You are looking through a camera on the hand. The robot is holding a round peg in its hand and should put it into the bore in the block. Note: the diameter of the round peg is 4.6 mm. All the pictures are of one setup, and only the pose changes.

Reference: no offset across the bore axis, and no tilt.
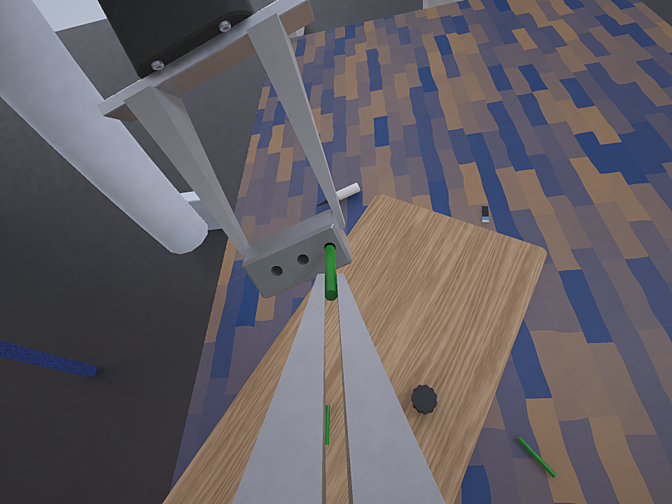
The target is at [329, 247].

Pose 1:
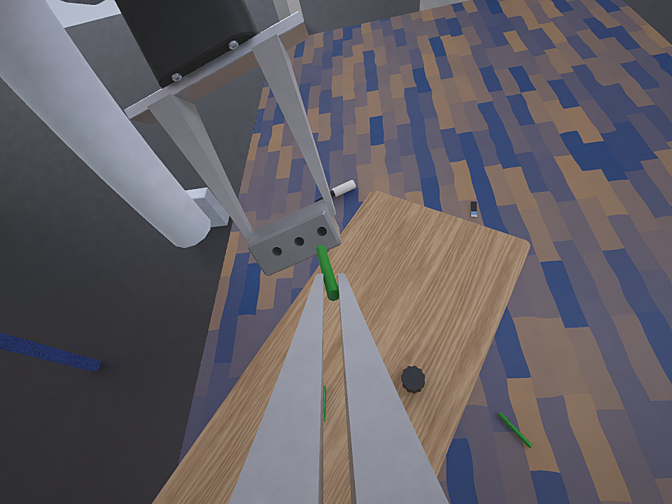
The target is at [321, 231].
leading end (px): [321, 249]
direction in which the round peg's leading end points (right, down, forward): [-0.17, -0.43, 0.89]

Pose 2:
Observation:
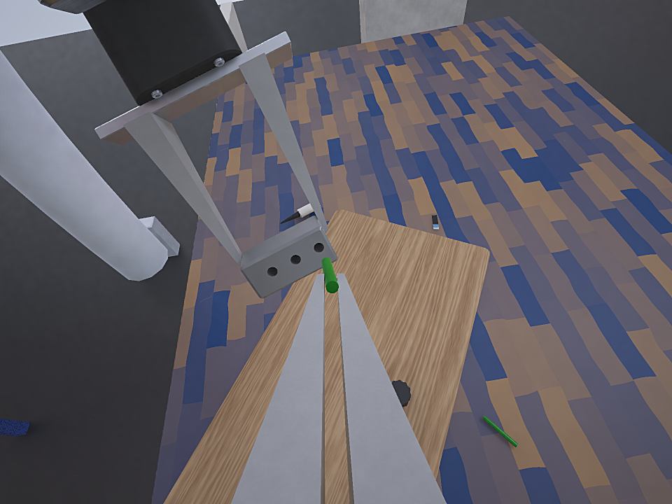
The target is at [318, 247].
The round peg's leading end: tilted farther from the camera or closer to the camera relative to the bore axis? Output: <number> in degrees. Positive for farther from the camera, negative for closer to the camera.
11.7
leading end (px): [326, 262]
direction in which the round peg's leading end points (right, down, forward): [-0.09, -0.19, 0.98]

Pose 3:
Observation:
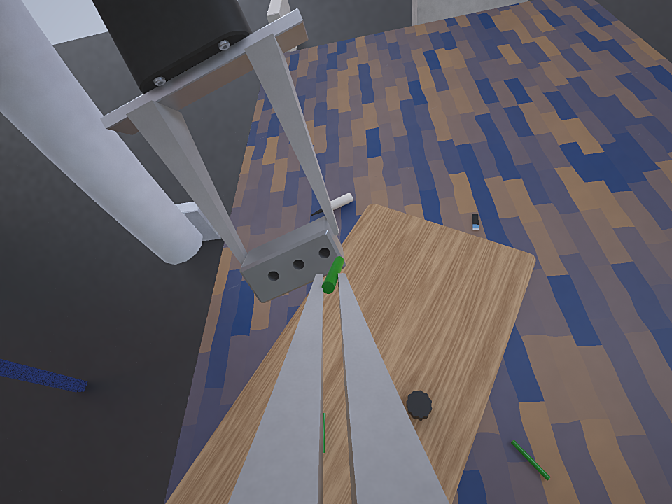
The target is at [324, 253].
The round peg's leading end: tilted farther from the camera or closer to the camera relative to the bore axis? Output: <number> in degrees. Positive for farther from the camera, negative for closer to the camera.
11.9
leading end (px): [339, 261]
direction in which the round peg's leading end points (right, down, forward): [0.11, -0.21, 0.97]

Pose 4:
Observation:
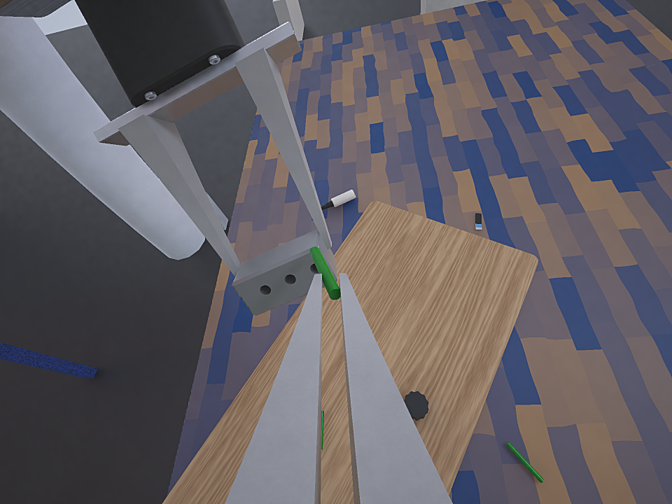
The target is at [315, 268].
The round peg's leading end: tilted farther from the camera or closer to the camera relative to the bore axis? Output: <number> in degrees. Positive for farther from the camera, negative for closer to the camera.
1.9
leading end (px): [314, 251]
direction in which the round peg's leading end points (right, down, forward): [-0.26, -0.40, 0.88]

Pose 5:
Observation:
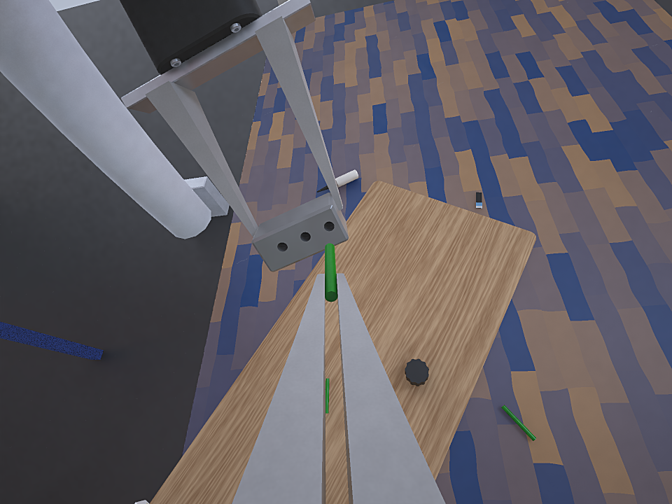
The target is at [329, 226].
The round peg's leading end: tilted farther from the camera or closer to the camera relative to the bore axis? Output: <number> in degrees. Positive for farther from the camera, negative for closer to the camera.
0.0
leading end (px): [329, 247]
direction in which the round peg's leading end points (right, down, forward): [-0.04, -0.46, 0.89]
